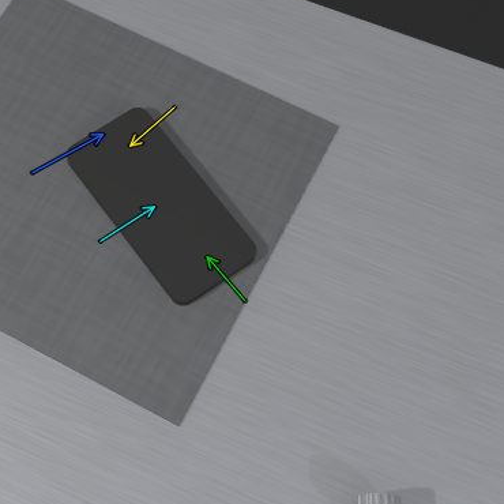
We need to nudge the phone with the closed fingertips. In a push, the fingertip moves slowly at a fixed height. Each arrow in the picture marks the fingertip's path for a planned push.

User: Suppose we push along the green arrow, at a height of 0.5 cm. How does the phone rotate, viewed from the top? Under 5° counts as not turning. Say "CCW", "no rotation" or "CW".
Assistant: no rotation
